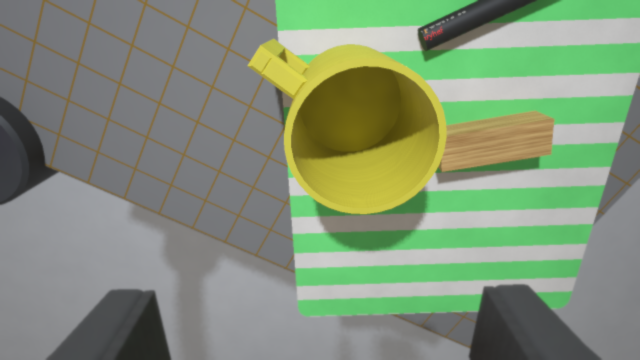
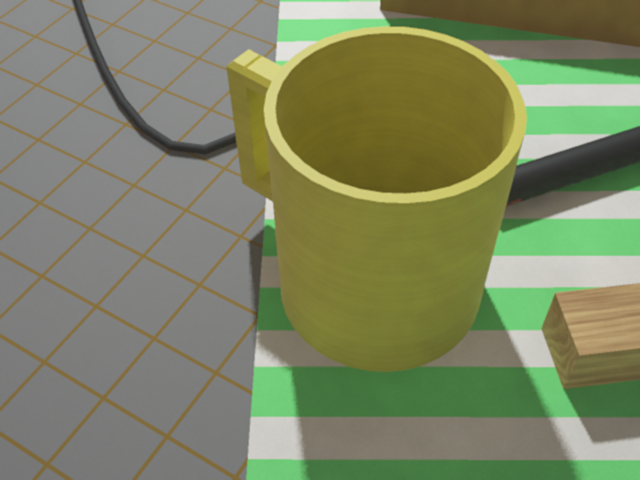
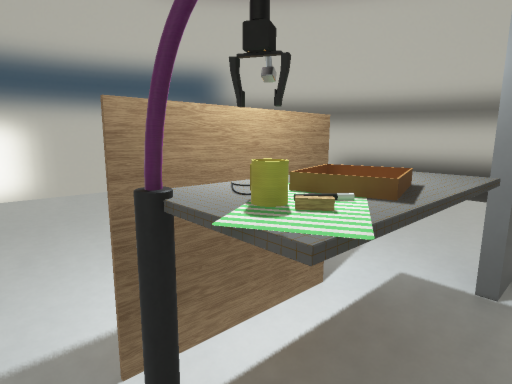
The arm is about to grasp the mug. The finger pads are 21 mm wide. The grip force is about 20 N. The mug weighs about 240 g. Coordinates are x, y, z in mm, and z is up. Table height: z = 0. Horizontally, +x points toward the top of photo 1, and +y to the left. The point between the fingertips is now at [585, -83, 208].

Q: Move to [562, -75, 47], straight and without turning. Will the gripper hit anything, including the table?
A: Yes.

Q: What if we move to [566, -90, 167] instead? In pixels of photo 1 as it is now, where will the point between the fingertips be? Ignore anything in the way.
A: [338, 276]
